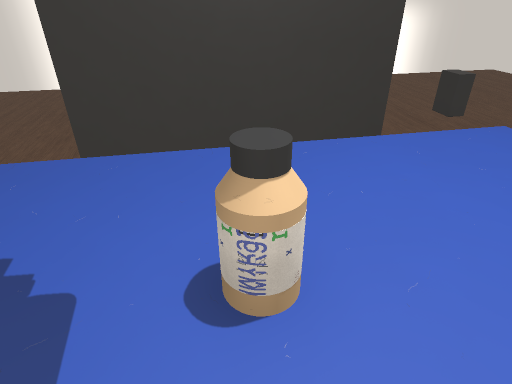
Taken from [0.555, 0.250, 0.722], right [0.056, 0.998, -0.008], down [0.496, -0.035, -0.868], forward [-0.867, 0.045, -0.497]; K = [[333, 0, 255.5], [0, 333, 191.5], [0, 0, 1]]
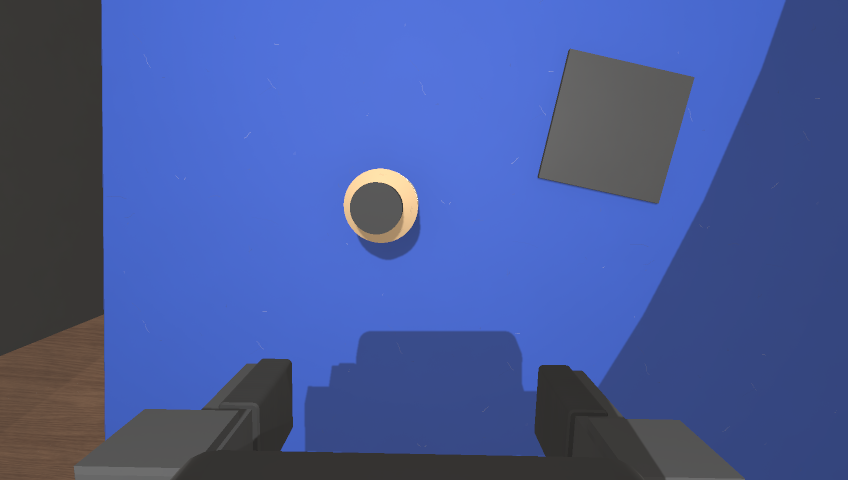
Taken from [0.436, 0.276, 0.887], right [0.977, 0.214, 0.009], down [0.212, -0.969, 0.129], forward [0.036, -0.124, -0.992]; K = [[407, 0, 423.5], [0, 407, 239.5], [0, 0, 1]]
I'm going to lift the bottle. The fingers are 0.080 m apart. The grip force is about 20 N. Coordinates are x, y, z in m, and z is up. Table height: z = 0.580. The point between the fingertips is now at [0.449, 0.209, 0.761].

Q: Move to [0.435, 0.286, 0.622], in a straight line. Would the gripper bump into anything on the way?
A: Yes

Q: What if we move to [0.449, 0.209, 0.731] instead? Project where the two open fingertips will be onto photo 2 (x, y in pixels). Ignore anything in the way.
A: [316, 357] and [515, 361]

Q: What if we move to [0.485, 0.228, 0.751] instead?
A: [414, 349] and [641, 354]

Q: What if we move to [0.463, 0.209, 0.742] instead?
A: [345, 375] and [556, 380]
